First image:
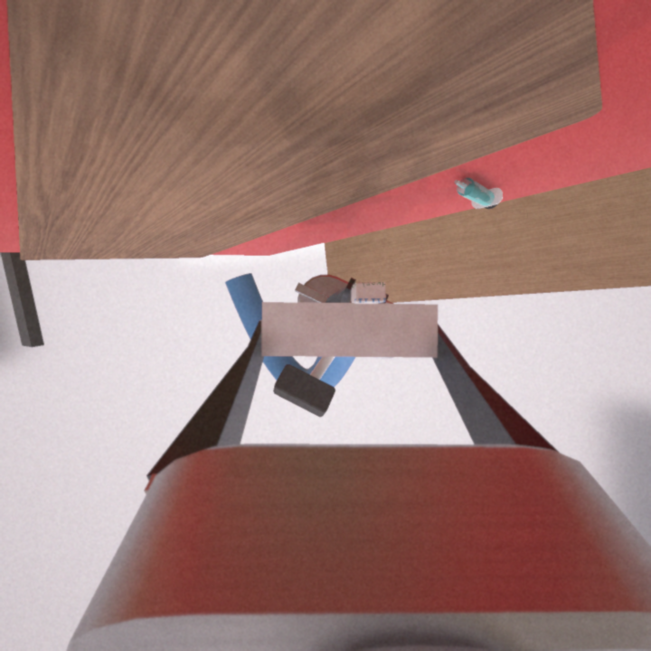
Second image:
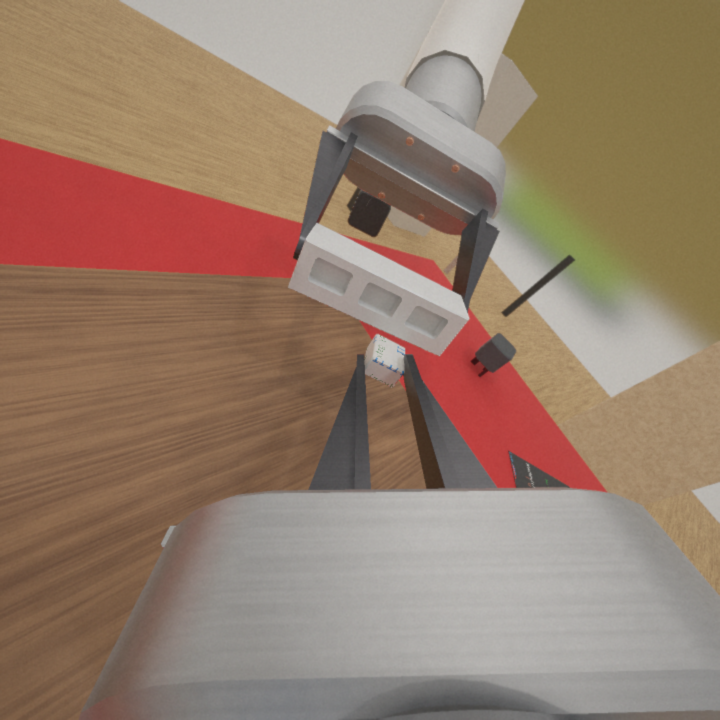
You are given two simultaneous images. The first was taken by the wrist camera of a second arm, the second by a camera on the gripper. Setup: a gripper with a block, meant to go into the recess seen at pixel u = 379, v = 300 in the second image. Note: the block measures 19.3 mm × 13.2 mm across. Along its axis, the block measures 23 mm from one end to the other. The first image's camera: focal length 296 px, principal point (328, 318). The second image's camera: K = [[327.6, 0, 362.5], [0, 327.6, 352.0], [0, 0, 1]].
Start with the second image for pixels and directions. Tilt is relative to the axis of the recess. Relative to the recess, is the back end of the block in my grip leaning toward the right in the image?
No
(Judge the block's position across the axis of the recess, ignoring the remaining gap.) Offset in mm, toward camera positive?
-29 mm
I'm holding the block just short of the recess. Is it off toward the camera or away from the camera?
It's off away from the camera.
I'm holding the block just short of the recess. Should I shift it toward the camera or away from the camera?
I should shift it toward the camera.
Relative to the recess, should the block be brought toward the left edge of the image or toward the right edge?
It should be brought toward the left edge.
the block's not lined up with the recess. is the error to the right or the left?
to the right
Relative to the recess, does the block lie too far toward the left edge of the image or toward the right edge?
It lies too far toward the right edge.
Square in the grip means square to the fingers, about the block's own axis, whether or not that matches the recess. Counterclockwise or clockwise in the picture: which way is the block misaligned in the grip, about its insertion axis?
clockwise
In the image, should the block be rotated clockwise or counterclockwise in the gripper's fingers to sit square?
counterclockwise
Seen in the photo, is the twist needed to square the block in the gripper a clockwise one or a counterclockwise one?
It's a counterclockwise twist.
